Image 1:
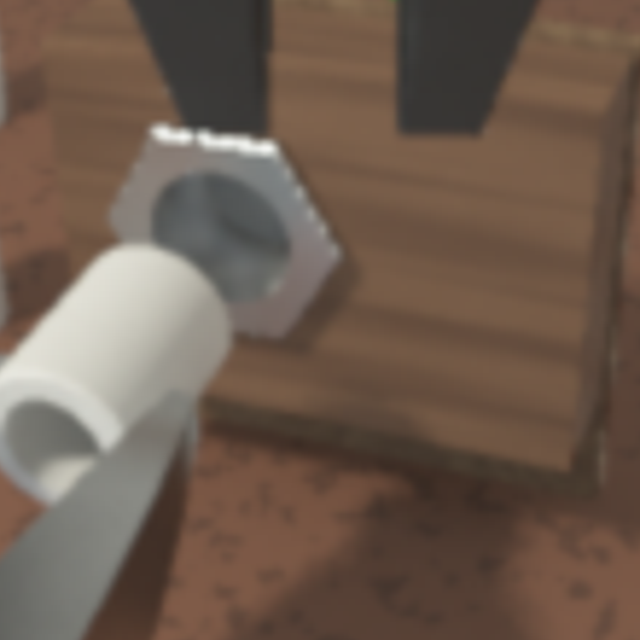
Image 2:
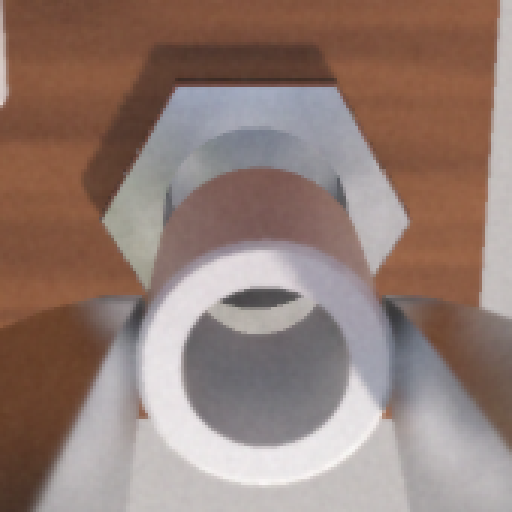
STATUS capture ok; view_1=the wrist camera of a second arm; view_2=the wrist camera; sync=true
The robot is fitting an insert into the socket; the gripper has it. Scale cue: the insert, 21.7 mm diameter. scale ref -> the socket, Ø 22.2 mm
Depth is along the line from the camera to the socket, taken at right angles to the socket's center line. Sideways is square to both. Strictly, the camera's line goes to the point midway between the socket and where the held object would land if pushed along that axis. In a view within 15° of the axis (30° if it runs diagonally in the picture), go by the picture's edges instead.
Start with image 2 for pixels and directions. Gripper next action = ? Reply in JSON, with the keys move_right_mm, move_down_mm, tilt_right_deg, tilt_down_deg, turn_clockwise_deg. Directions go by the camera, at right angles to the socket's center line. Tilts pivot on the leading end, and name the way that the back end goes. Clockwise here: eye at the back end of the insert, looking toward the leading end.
{"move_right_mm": -0.1, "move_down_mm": 0.0, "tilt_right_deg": 0, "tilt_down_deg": 0, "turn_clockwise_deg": 0}
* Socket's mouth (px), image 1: (219, 238)
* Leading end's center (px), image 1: (156, 316)
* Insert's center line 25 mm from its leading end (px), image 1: (69, 425)
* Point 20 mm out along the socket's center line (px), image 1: (160, 311)
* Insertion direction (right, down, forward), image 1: [0.35, -0.63, 0.70]
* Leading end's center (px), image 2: (259, 270)
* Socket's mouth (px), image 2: (255, 220)
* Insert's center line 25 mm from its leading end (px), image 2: (264, 351)
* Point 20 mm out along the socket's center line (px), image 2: (258, 267)
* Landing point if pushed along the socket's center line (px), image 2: (256, 220)
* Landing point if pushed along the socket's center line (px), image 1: (219, 238)
